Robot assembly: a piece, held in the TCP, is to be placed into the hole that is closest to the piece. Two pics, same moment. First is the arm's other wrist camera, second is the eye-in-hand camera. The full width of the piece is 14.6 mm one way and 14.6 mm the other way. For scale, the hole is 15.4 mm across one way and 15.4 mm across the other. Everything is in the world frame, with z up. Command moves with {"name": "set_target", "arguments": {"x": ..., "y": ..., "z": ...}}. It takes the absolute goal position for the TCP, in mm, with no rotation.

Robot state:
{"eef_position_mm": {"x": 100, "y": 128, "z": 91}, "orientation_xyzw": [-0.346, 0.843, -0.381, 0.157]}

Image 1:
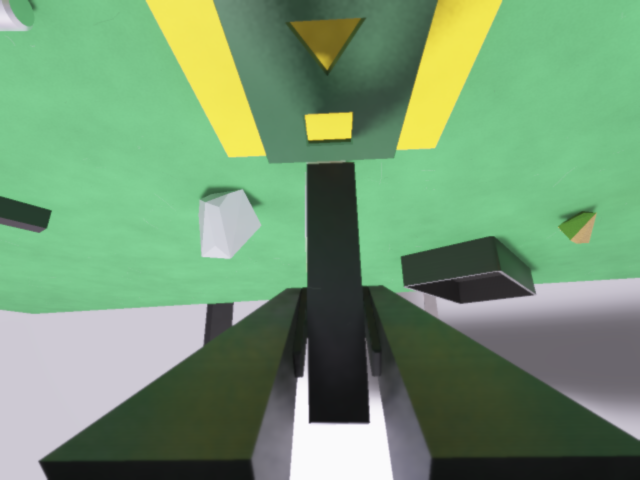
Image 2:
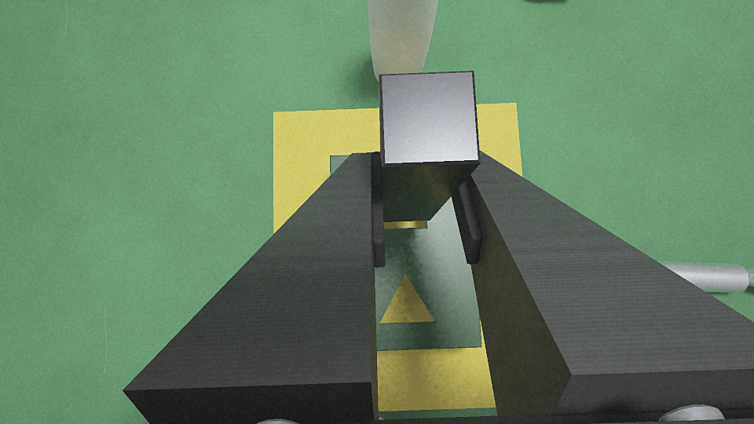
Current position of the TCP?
{"x": 100, "y": 128, "z": 91}
